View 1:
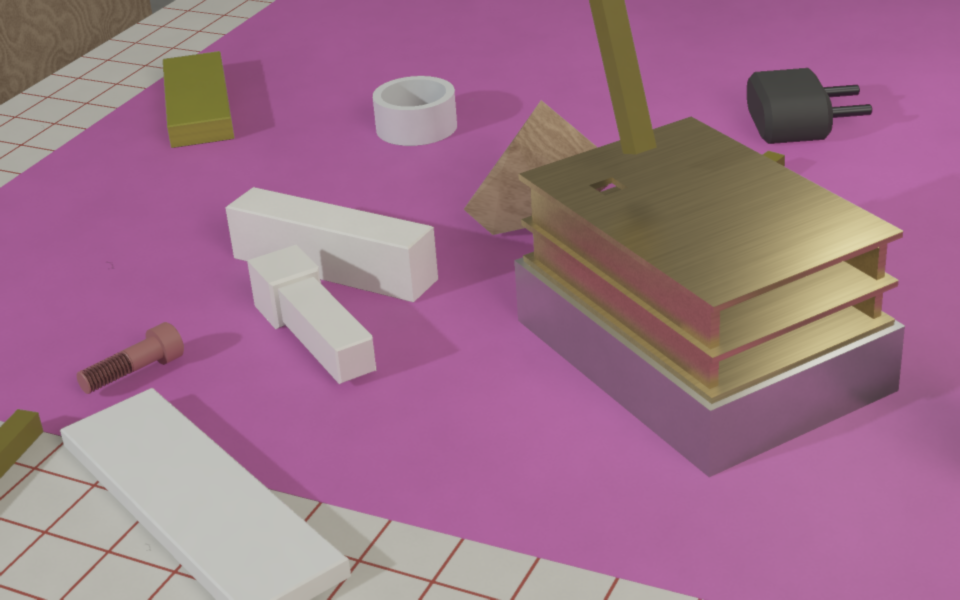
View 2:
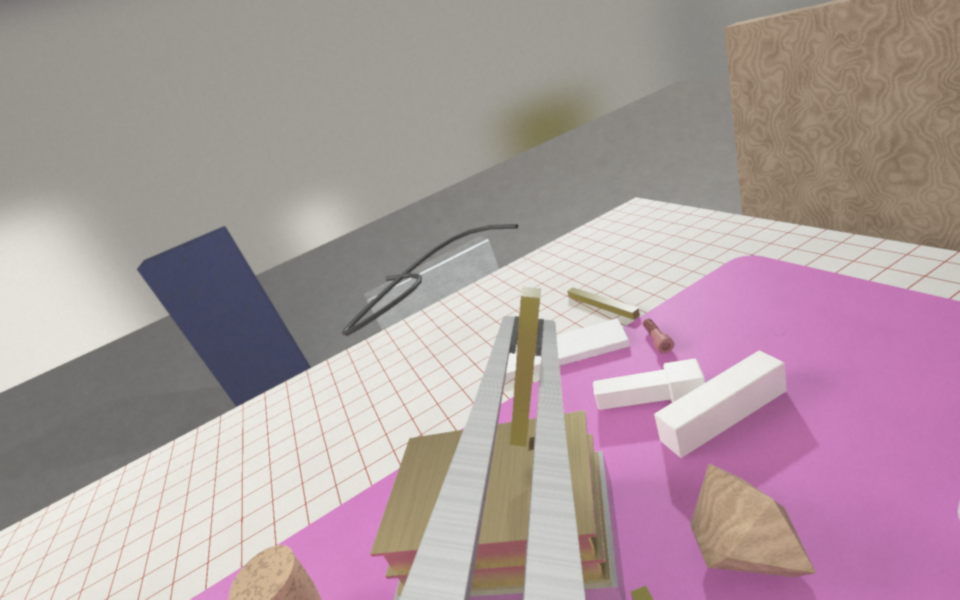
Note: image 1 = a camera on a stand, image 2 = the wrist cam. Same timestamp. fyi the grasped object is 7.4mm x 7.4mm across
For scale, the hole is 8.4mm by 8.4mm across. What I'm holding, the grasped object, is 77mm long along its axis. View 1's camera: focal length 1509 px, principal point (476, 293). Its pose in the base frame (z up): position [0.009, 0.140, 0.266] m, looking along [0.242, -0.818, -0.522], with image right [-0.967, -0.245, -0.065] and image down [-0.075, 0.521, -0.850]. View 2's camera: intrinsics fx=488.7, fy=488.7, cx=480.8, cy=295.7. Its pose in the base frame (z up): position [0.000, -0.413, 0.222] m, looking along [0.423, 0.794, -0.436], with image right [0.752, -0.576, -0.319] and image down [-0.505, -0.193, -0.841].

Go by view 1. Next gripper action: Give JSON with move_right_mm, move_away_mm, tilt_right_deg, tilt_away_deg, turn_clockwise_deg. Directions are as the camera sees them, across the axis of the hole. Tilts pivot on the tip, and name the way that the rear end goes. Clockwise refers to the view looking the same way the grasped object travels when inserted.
{"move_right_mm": -9.5, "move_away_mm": -0.4, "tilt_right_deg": 12, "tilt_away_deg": -16, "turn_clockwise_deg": -1}
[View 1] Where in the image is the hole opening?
(608, 186)
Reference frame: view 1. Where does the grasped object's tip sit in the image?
(639, 150)
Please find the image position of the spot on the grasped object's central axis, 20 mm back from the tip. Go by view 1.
(625, 84)
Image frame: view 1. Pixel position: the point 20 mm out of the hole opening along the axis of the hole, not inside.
(607, 125)
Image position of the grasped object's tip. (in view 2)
(518, 439)
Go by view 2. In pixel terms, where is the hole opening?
(537, 442)
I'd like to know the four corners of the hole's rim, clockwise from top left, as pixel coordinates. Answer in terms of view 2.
(528, 437), (545, 435), (545, 448), (528, 450)
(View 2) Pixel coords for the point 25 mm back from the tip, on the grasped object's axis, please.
(522, 397)
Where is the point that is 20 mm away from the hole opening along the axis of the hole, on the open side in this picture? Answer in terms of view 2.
(525, 411)
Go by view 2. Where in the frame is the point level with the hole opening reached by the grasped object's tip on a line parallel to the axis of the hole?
(525, 457)
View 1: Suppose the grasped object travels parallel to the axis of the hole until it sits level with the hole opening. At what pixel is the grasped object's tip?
(640, 184)
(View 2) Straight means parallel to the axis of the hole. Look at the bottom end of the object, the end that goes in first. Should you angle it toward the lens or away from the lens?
toward
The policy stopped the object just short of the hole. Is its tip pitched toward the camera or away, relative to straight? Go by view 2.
Its tip is pitched away from the camera.
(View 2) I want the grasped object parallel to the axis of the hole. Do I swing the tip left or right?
Right
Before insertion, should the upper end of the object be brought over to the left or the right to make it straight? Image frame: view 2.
left
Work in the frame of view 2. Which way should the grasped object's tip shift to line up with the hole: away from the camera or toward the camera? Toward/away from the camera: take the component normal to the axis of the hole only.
Away
